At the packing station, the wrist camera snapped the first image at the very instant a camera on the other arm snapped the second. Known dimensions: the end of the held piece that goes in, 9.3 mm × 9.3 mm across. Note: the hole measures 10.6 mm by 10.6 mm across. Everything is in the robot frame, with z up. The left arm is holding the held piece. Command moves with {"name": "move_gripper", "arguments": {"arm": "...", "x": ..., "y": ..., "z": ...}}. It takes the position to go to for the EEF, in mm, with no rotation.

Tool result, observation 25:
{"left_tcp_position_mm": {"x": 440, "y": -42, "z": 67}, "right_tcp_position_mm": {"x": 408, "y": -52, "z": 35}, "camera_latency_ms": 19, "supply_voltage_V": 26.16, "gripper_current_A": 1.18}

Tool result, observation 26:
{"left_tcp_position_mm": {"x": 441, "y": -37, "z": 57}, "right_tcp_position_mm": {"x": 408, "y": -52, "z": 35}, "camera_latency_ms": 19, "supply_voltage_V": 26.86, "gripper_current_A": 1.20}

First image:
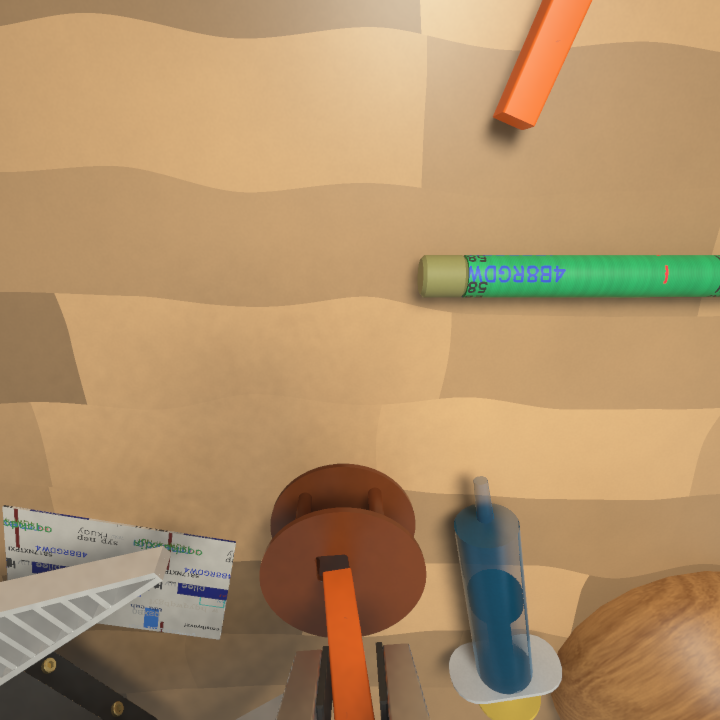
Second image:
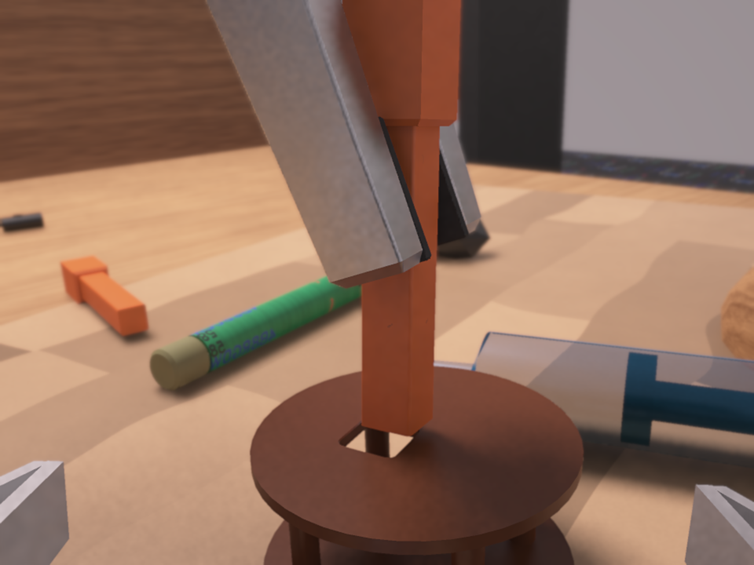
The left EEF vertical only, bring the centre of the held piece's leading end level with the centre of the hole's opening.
{"name": "move_gripper", "arguments": {"arm": "left", "x": 441, "y": -37, "z": 54}}
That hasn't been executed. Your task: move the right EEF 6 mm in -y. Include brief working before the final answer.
Now at {"x": 408, "y": -52, "z": 35}
Move by {"x": 0, "y": -6, "z": 0}
x: 408 + 0 = 408
y: -52 - 6 = -58
z: 35 + 0 = 35
=> {"name": "move_gripper", "arguments": {"arm": "right", "x": 408, "y": -58, "z": 35}}
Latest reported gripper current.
1.20 A
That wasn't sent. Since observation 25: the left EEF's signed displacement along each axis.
{"x": 1, "y": 5, "z": -10}
